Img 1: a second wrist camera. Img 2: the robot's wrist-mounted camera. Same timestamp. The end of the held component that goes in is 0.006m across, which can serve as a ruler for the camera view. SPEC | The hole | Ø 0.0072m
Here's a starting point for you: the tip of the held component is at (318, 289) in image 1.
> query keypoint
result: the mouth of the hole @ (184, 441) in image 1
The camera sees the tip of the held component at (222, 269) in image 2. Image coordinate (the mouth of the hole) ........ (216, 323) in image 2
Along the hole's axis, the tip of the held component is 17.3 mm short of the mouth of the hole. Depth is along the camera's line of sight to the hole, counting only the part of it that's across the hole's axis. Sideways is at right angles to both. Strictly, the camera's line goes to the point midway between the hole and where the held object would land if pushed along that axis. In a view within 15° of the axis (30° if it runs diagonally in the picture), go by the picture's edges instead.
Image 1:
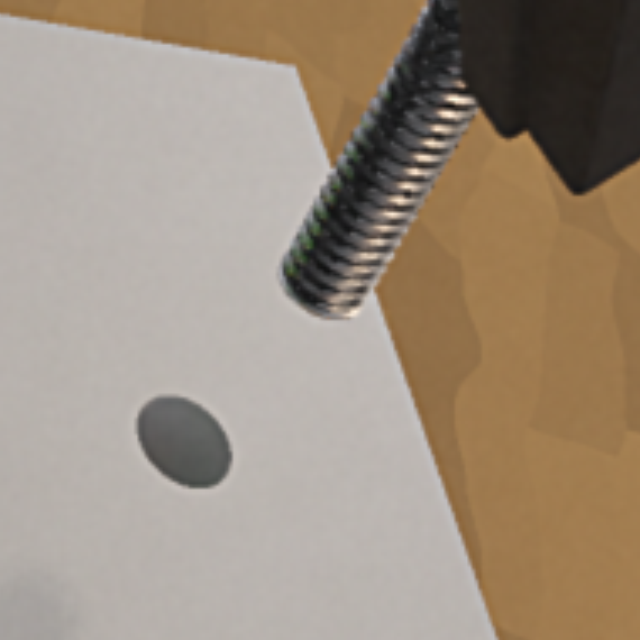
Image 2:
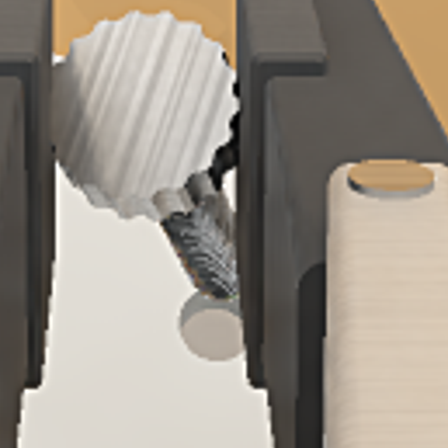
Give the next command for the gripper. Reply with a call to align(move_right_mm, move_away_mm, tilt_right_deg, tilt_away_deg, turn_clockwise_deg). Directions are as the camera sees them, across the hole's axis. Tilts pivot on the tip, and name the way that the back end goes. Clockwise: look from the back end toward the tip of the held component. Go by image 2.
align(-0.1, 0.3, 11, 1, 0)
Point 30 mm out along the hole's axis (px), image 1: (433, 163)
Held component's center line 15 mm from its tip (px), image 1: (423, 107)
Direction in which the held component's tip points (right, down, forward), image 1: [-0.43, 0.78, 0.44]
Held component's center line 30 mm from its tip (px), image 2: (161, 147)
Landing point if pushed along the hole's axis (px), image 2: (217, 327)
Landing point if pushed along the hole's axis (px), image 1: (180, 442)

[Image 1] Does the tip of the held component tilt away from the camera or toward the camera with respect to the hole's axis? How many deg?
Toward, 4°
